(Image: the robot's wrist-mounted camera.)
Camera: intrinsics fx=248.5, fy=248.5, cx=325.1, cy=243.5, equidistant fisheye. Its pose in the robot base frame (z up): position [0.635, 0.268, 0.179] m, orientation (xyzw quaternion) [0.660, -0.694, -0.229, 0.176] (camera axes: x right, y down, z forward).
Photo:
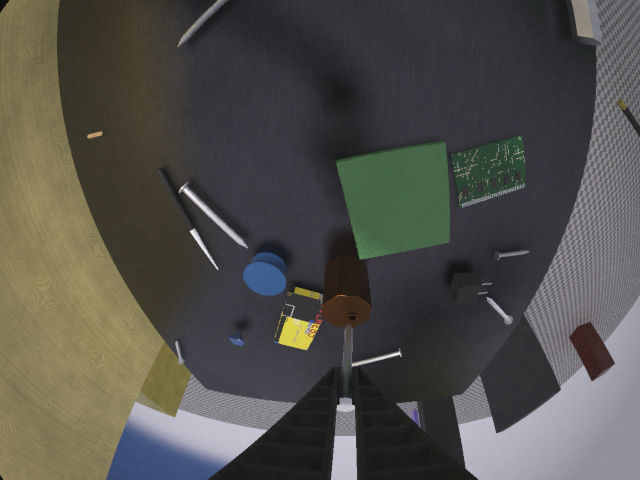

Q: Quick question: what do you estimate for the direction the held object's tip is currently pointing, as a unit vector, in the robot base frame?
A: [-0.30, -0.03, -0.95]

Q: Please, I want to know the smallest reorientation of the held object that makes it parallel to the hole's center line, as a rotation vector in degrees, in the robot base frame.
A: [2, -18, 0]

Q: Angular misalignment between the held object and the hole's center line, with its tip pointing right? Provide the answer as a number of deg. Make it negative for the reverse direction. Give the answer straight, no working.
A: 1.4

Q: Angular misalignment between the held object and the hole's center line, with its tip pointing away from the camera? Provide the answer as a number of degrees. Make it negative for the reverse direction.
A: 17.6

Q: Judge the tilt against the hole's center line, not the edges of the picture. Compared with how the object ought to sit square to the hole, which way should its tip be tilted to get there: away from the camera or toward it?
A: Toward it

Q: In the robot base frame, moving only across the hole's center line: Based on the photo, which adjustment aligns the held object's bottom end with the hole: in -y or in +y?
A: -y

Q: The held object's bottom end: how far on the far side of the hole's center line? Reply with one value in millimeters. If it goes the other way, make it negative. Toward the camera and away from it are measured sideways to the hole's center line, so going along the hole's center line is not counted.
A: -0.9

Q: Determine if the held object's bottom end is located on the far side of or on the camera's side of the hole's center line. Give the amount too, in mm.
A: 0.9 mm to the camera's side

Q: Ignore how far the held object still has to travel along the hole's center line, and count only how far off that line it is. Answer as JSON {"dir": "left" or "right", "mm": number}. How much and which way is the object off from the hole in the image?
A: {"dir": "left", "mm": 2.6}

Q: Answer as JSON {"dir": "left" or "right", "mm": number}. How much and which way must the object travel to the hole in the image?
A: {"dir": "right", "mm": 2.6}

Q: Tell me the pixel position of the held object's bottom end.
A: [348, 323]

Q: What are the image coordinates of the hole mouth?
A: [352, 318]

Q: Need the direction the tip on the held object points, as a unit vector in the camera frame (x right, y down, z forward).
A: [0.10, -0.27, 0.96]

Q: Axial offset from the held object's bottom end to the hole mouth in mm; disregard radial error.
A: 6.1 mm

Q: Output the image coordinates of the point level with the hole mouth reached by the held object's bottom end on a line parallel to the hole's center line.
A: [348, 317]

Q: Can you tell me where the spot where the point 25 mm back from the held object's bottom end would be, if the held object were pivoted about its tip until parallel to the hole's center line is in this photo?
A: [349, 350]
